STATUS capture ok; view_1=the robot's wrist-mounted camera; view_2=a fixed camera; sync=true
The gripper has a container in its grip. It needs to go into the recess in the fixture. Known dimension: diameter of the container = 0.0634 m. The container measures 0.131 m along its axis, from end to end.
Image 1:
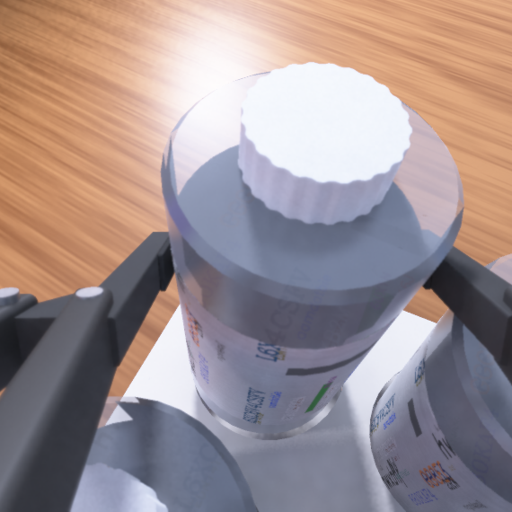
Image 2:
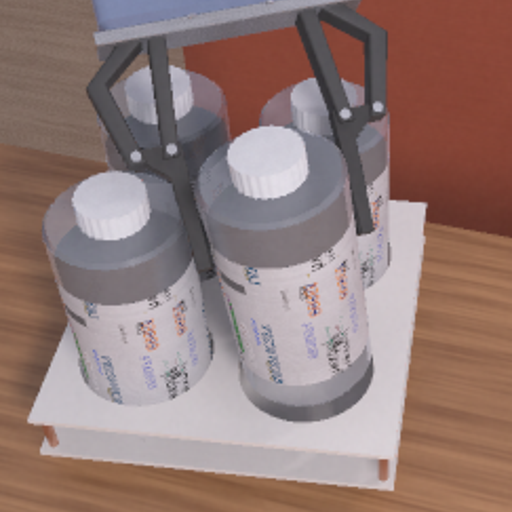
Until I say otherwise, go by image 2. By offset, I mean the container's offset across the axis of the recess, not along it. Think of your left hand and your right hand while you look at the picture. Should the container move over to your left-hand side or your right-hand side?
It should move over to the left-hand side.

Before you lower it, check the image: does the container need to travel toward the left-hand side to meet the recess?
Yes

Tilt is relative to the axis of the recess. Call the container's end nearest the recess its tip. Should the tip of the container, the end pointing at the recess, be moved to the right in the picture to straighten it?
No

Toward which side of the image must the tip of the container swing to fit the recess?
Left

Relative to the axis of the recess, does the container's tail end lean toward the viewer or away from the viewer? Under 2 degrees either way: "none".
none
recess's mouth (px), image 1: (268, 359)
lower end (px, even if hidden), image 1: (265, 355)
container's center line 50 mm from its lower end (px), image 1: (278, 305)
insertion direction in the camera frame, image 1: [0.02, 0.54, 0.84]
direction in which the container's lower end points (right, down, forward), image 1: [-0.06, 0.52, 0.85]
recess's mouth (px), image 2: (306, 367)
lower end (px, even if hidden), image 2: (307, 356)
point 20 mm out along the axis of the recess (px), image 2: (304, 341)
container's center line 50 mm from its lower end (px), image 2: (293, 287)
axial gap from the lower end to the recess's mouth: 6.8 mm
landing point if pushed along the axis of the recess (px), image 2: (308, 365)
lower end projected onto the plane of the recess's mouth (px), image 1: (265, 361)
